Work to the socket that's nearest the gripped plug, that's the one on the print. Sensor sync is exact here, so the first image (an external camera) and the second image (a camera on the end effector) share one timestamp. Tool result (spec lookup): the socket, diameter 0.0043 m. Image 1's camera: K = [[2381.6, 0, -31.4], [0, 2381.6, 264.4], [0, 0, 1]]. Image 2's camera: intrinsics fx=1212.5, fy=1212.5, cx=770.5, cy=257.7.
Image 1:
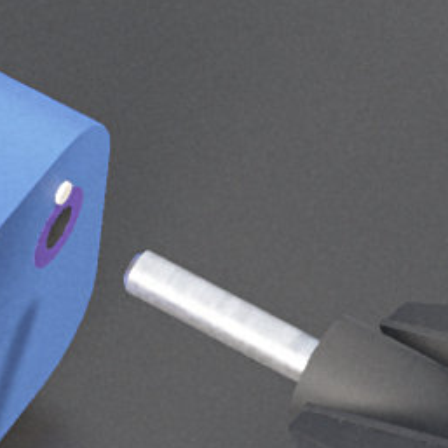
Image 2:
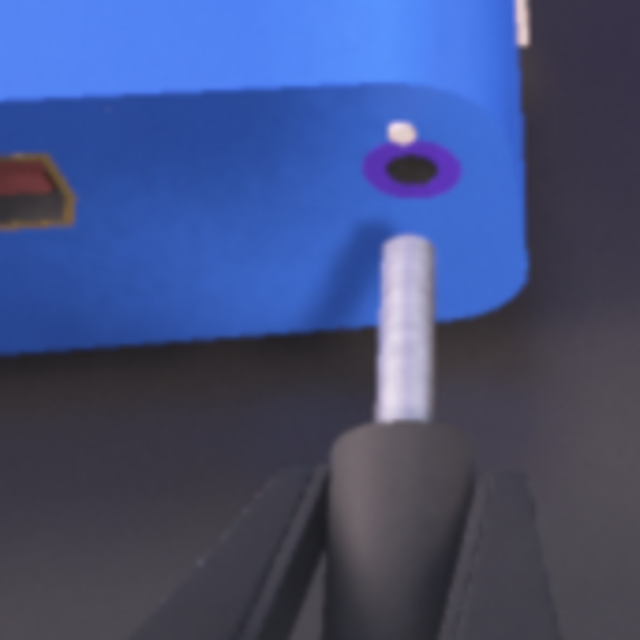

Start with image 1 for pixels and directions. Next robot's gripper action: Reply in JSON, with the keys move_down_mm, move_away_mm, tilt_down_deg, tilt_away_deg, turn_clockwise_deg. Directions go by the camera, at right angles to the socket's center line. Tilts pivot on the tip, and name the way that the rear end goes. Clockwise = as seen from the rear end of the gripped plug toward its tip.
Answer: {"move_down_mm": -0.1, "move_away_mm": 0.0, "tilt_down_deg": 0, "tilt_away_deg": 0, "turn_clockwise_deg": 0}
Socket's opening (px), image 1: [58, 227]
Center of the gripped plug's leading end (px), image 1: [132, 267]
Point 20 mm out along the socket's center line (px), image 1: [260, 334]
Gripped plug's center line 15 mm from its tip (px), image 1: [286, 349]
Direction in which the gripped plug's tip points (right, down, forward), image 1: [-0.83, -0.45, 0.32]
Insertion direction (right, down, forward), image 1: [-0.83, -0.45, 0.31]
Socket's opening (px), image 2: [412, 169]
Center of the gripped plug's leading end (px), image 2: [409, 244]
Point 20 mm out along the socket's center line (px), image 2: [407, 382]
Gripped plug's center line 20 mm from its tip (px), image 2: [403, 476]
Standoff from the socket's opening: 7 mm
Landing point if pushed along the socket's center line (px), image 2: [411, 170]
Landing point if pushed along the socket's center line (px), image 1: [58, 228]
